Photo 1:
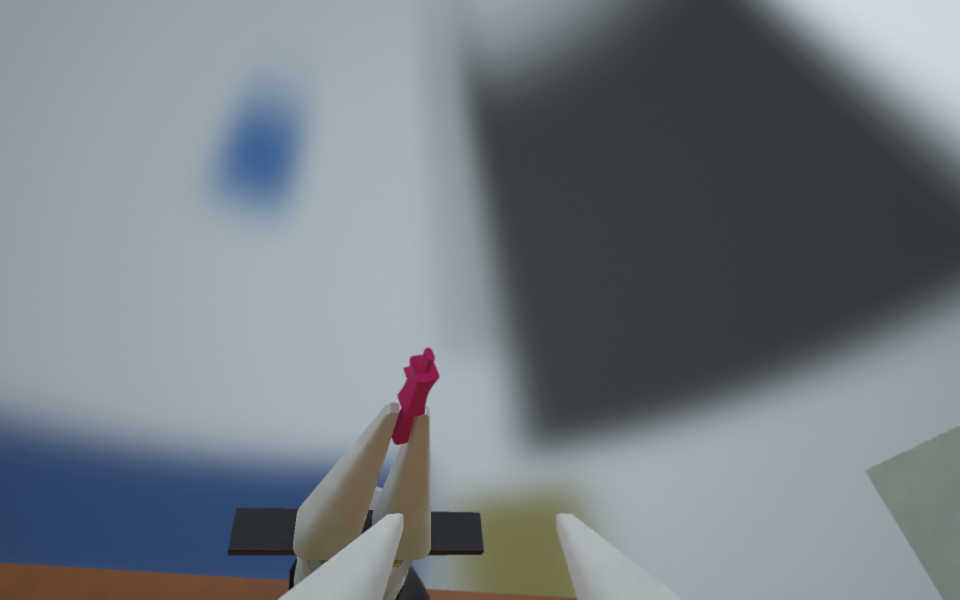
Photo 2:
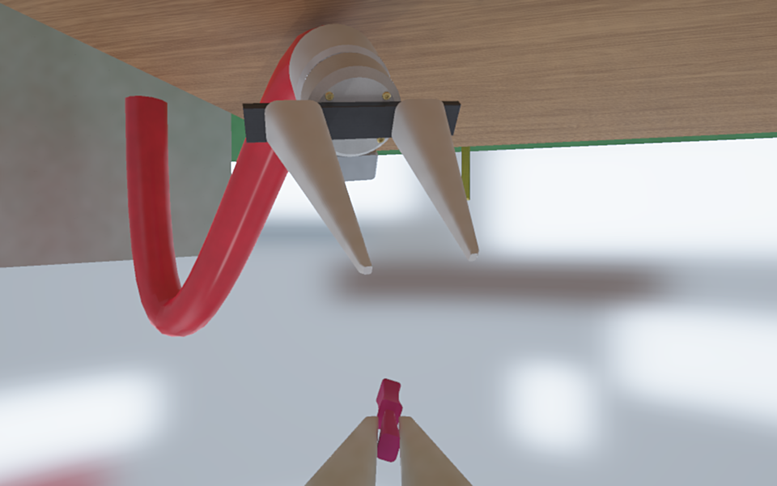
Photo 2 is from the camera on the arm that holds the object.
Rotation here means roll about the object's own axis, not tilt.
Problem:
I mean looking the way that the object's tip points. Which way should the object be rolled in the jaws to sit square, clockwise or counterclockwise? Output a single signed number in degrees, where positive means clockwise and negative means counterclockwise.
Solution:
-17.3

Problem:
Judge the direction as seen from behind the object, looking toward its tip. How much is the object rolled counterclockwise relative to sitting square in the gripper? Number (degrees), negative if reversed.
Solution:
-17.3

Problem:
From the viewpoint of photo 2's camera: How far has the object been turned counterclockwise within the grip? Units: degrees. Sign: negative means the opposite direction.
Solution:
-17.3

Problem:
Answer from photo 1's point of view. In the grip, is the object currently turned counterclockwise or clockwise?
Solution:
Counterclockwise
